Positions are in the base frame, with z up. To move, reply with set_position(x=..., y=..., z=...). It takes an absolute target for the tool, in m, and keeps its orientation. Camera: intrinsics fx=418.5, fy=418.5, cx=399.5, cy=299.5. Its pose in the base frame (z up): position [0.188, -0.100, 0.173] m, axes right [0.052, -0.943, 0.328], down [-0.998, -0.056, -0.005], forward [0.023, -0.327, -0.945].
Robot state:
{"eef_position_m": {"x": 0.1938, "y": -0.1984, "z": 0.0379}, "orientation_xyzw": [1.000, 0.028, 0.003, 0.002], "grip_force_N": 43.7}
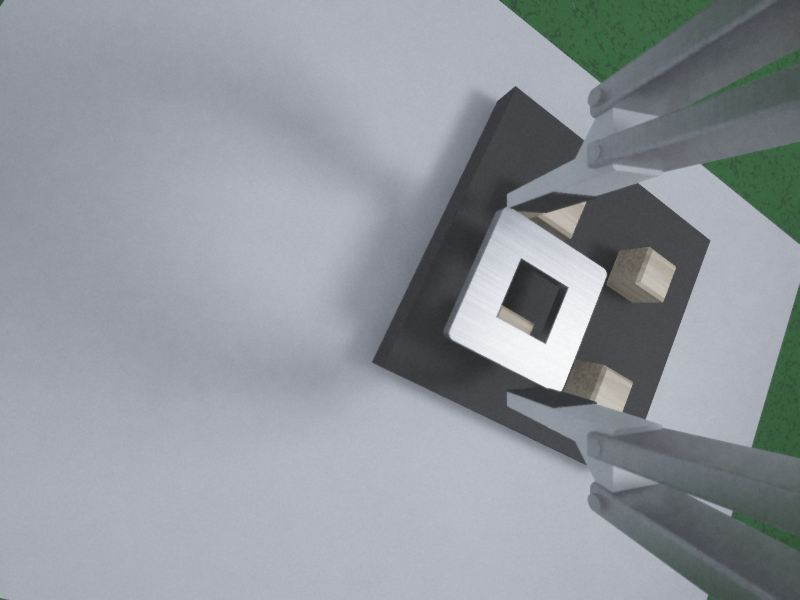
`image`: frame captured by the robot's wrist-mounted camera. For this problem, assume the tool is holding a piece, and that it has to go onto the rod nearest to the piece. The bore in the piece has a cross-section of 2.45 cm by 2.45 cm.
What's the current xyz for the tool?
{"x": 0.1938, "y": -0.1984, "z": 0.0379}
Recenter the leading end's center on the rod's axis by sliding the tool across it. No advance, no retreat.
set_position(x=0.1804, y=-0.1924, z=0.0379)
